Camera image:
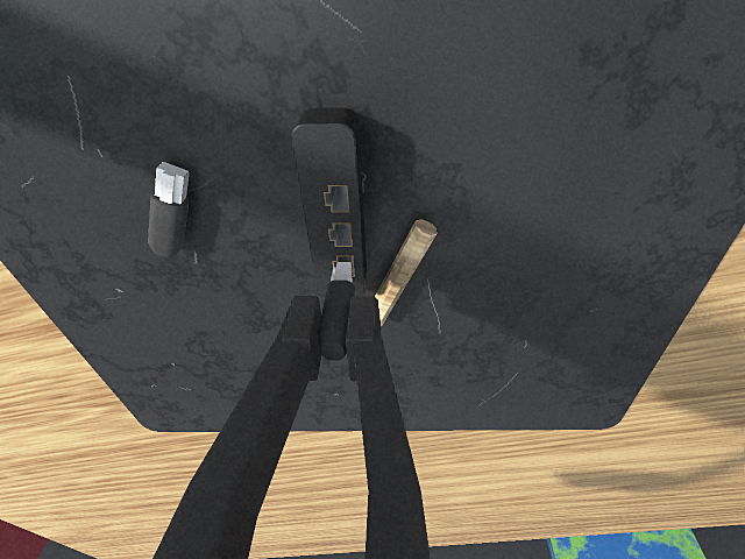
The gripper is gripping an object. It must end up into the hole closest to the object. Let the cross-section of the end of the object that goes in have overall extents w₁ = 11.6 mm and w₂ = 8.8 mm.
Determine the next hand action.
It's lined up and straight, so guide it straight in.
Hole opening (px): (345, 266)
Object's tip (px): (345, 271)
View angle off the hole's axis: 39°
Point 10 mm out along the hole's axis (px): (343, 279)
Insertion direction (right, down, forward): [0.02, -0.65, 0.76]
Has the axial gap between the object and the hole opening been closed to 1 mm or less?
No
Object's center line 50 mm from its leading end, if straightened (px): (332, 351)
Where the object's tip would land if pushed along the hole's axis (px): (345, 266)
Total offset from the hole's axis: 0.1 mm
